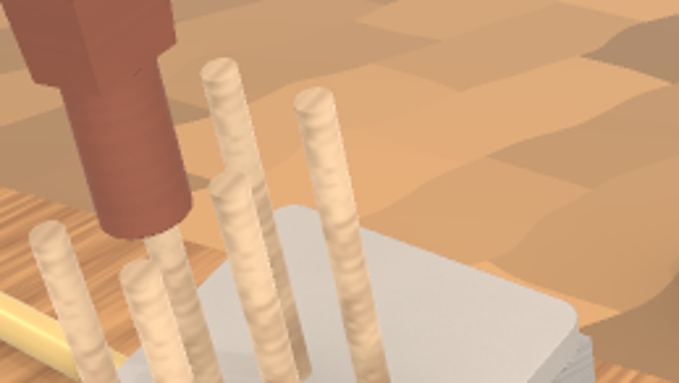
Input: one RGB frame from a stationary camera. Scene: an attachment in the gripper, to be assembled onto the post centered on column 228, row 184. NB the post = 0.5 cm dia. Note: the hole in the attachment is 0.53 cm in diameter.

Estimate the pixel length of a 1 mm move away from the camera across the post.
5.1

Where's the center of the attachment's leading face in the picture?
(146, 213)

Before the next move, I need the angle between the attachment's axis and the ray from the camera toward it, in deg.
60.3°

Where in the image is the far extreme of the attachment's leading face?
(140, 191)

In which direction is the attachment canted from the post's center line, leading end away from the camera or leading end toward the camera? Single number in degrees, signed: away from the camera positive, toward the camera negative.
-10.2

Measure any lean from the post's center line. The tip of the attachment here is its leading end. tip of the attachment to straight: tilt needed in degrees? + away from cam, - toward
+10.2°

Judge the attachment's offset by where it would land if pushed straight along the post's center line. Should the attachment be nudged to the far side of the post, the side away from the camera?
Yes

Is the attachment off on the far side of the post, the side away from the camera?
No

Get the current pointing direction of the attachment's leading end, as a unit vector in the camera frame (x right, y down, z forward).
[0.28, 0.77, 0.57]

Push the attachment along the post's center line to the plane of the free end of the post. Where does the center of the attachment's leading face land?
(149, 224)
